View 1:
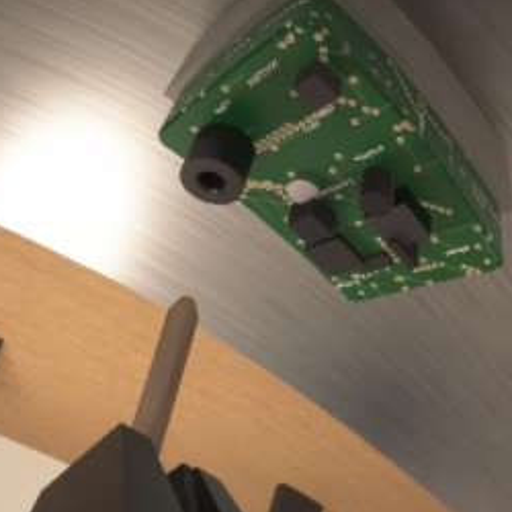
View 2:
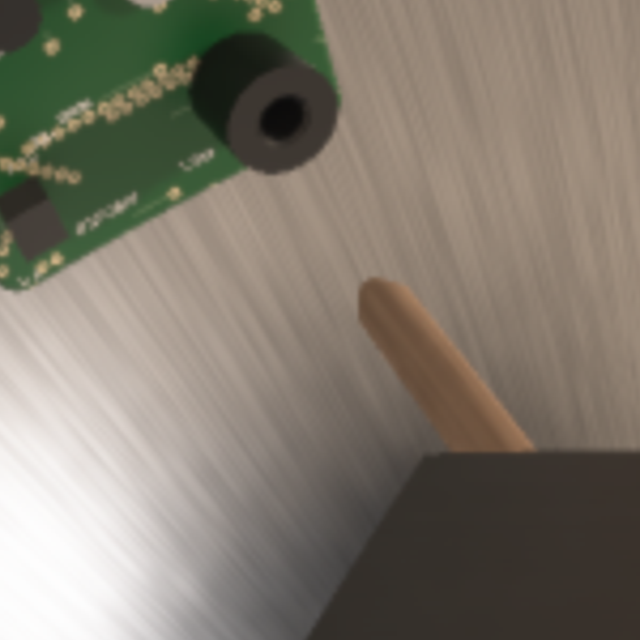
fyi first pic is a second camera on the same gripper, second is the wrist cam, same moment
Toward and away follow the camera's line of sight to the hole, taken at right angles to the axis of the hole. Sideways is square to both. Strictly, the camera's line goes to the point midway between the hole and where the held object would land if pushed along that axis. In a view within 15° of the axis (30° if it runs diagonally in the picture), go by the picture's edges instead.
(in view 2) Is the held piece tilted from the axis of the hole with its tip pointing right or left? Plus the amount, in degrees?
Right, 4 degrees

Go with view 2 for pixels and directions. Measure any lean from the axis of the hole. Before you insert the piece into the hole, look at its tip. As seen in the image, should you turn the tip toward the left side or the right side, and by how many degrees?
The left side, 4 degrees
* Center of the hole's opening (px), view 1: (211, 182)
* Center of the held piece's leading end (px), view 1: (187, 300)
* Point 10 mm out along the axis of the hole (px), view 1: (197, 215)
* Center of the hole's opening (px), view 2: (284, 121)
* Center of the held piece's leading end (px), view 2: (372, 289)
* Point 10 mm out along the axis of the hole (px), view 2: (324, 157)
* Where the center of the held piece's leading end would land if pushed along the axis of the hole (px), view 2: (228, 140)
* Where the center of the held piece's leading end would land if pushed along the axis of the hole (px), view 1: (235, 171)

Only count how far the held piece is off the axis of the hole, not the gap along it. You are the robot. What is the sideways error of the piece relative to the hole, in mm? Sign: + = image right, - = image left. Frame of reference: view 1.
+3.5 mm

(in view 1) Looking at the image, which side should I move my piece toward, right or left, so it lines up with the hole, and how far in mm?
Left, 3.5 mm

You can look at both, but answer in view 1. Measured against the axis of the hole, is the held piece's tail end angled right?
Yes

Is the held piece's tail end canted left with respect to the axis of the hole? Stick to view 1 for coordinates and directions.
No
